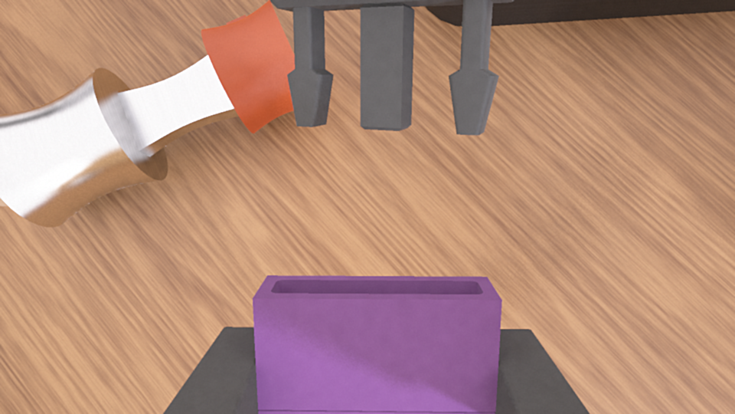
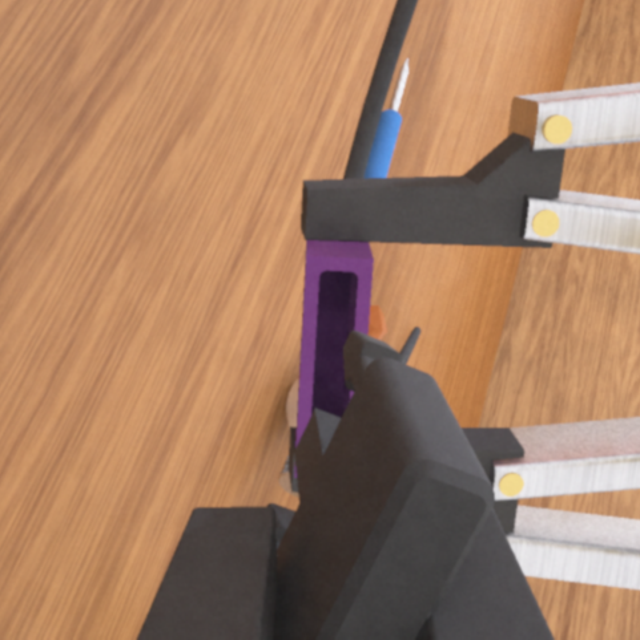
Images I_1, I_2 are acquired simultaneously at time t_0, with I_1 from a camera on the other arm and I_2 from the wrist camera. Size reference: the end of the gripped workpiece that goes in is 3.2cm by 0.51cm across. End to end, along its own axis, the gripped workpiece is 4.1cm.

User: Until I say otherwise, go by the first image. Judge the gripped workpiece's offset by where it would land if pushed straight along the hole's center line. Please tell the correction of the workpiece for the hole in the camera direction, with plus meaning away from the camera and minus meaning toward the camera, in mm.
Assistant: -2.0 mm
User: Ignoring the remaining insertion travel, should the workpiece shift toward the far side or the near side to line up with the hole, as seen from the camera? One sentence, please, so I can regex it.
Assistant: It should shift toward the near side.
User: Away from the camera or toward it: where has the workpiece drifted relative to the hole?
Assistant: Away from it
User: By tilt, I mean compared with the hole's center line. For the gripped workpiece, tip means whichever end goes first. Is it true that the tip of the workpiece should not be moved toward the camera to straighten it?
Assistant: No
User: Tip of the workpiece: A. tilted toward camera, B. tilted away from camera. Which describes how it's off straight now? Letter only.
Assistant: B
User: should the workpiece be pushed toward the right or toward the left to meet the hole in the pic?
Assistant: toward the left
